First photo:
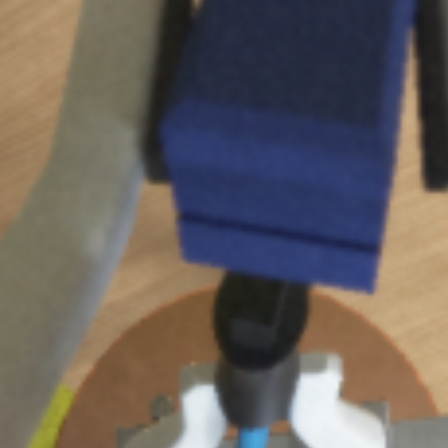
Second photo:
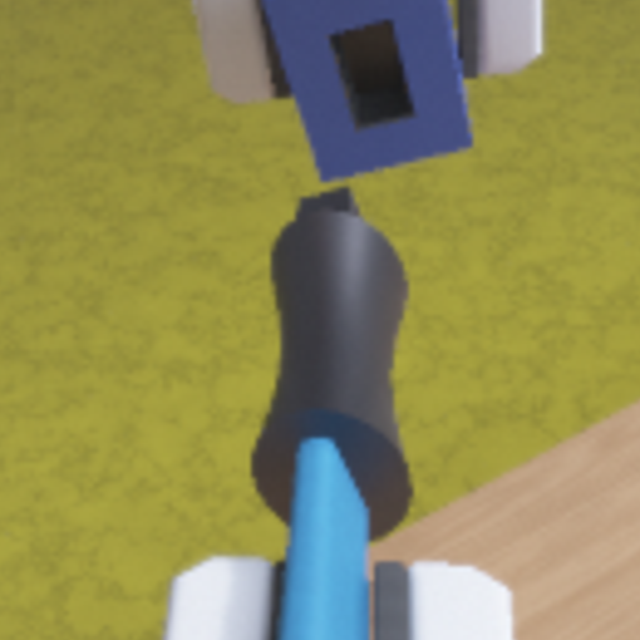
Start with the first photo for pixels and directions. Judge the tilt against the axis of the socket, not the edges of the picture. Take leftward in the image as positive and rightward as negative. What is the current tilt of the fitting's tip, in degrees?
-2.0°

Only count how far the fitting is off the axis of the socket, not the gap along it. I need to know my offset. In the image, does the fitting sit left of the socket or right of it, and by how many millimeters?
Left of it, 4 mm

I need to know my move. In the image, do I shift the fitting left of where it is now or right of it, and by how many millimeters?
Right of it, 4 mm
